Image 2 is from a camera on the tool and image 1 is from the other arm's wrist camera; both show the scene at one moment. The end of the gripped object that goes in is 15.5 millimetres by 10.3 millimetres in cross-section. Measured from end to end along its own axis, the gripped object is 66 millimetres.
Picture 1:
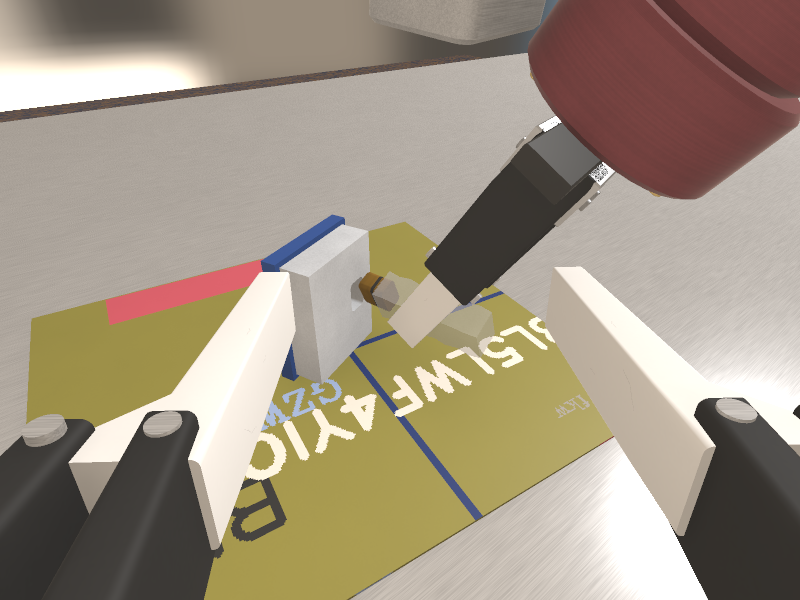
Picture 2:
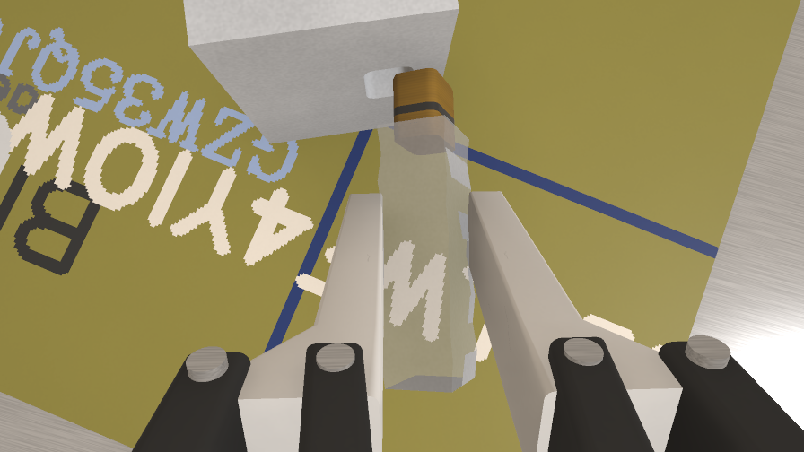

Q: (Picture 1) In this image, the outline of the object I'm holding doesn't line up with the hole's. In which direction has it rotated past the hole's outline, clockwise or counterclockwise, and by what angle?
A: Counterclockwise, 23°.
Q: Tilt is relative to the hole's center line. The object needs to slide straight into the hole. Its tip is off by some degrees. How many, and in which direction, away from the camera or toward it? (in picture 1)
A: 6 degrees, away from the camera.
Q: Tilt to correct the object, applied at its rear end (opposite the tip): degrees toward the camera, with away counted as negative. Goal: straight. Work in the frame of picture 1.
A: -6°
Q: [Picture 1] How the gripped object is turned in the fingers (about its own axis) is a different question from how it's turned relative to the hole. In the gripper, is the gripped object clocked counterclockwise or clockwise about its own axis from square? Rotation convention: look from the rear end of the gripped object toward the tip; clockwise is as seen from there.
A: Counterclockwise
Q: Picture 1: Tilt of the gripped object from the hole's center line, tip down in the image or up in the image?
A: Up
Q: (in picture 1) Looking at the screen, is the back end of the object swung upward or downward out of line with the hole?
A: downward
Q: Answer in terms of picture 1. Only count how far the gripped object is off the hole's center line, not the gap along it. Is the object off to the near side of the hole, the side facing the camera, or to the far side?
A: far
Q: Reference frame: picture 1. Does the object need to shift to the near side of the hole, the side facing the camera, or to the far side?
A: near
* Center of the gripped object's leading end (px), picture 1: (367, 286)
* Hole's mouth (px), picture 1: (357, 294)
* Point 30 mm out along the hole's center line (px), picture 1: (411, 311)
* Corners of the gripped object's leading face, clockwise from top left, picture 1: (368, 270), (376, 288), (366, 302), (357, 285)
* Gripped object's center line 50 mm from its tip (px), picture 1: (453, 322)
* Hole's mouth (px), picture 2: (388, 83)
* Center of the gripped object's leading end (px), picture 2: (424, 82)
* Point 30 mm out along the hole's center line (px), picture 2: (409, 212)
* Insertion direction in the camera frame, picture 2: [-0.15, -0.98, 0.12]
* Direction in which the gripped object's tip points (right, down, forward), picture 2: [-0.02, -0.99, 0.12]
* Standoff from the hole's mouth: 1.0 mm
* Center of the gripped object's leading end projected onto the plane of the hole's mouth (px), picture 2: (423, 78)
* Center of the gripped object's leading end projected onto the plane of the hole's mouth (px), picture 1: (365, 286)
